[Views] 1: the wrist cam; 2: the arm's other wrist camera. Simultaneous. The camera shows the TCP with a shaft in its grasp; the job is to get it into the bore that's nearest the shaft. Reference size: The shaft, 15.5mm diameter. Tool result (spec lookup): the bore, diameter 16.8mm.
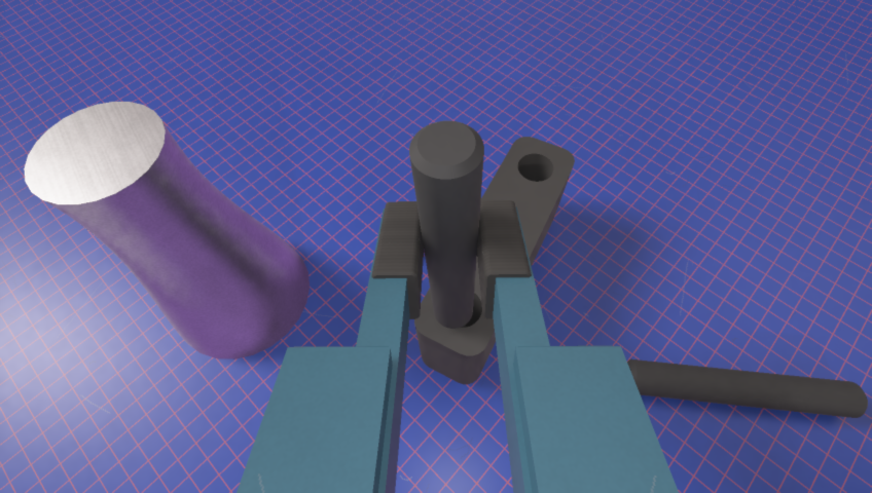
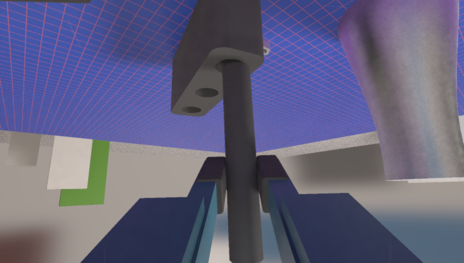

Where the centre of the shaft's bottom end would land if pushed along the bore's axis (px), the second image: (235, 65)
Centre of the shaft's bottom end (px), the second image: (235, 67)
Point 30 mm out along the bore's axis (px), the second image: (231, 118)
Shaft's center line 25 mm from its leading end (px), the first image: (452, 285)
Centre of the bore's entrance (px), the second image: (230, 67)
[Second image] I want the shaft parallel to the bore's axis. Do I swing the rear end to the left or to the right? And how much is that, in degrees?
1 degree left
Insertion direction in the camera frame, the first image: [0.03, 0.49, 0.87]
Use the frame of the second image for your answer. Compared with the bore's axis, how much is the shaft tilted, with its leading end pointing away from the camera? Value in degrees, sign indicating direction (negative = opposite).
+1
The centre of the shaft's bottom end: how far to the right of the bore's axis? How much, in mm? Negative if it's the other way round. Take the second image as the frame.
+3.2
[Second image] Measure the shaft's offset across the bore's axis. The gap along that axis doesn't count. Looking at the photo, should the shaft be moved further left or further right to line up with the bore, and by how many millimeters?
Further left, 3.2 mm
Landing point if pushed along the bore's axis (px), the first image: (453, 312)
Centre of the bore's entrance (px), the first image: (461, 307)
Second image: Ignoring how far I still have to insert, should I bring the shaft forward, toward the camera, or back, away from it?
I should bring it back.
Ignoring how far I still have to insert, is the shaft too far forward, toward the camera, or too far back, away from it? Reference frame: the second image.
It's too far forward.
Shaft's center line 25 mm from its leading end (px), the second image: (238, 109)
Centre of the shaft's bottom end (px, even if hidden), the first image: (453, 311)
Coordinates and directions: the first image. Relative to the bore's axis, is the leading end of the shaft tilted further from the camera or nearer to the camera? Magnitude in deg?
1 degree further
